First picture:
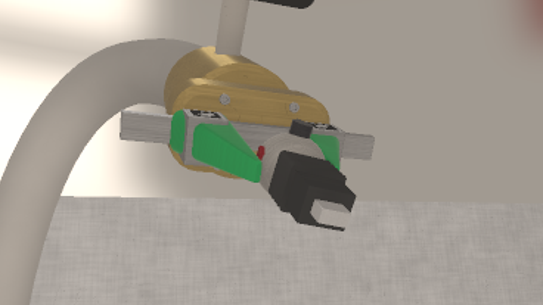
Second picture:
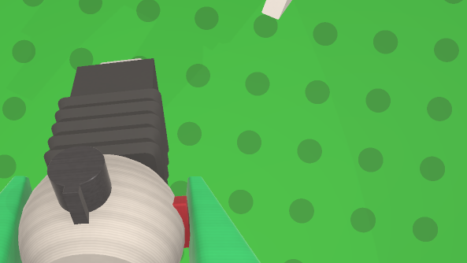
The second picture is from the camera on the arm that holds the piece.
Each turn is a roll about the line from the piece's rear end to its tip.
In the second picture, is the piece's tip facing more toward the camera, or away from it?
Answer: away
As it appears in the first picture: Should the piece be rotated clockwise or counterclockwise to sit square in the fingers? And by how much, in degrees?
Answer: counterclockwise, 8.1°
